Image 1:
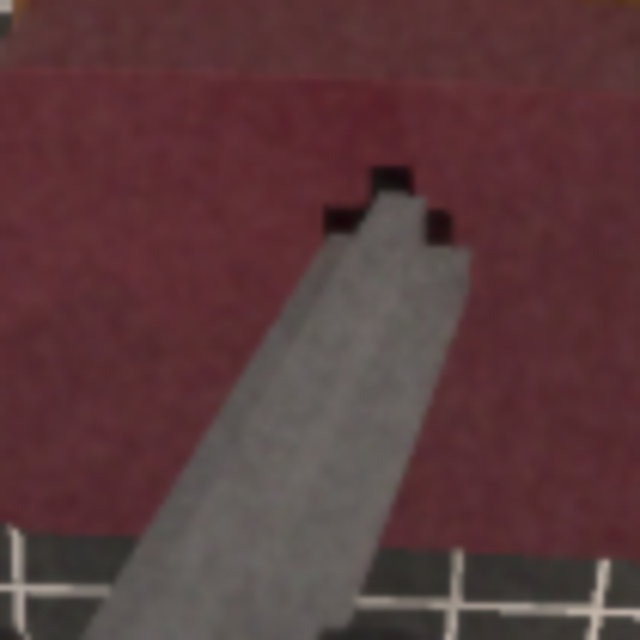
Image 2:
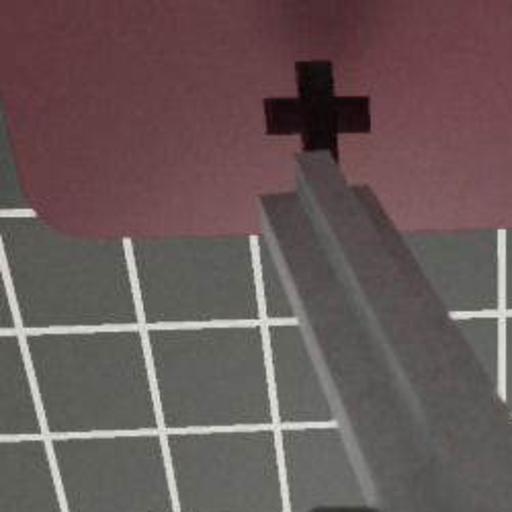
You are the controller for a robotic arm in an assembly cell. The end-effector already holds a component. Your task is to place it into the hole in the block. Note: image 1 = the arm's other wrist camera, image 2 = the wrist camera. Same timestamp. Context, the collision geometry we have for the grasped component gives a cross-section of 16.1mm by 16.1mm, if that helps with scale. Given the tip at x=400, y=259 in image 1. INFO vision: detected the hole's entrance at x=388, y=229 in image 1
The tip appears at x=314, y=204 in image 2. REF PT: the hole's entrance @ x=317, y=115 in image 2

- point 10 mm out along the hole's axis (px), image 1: x=392, y=256
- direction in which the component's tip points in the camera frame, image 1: [0.28, -0.55, 0.78]
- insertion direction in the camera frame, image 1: [0.08, -0.58, 0.81]
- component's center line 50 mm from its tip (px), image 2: x=388, y=352
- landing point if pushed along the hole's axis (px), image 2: x=320, y=149
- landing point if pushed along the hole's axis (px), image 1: x=391, y=188

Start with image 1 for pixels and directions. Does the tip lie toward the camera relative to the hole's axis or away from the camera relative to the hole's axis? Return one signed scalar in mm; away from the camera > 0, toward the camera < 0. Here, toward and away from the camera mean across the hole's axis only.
-5.4

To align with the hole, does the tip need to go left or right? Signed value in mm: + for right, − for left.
-0.9

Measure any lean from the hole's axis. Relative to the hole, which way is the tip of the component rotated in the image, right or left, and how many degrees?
Right, 12 degrees

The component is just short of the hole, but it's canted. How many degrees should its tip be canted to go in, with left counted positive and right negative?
+12°

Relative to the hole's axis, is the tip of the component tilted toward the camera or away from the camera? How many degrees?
away, 2°
